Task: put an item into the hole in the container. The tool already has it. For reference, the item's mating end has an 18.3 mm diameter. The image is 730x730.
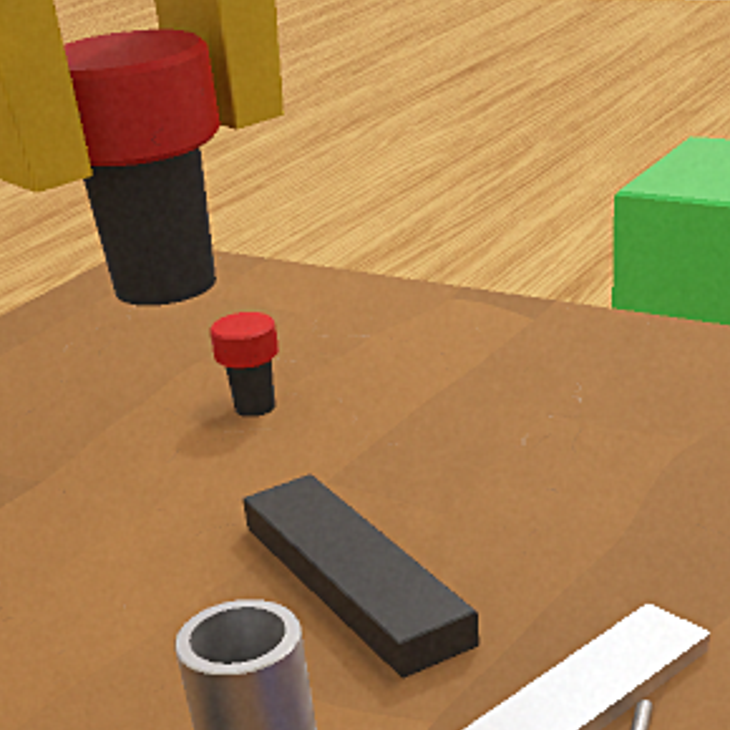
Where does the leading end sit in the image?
(165, 285)
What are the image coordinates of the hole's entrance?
(237, 634)
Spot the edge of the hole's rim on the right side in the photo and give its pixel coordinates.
(285, 625)
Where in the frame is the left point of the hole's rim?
(189, 643)
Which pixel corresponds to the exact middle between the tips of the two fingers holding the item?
(135, 142)
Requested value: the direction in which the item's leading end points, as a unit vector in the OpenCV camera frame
[0.09, 0.79, 0.61]
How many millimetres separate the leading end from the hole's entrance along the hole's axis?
69.5 mm
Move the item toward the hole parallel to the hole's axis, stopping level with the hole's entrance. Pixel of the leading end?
(233, 632)
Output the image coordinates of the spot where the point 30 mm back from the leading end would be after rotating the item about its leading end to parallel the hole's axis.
(127, 89)
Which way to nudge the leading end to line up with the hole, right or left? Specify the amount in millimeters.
Right, 0.6 mm
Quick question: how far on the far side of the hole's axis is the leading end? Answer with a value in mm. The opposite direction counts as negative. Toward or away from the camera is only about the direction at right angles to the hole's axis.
0.9
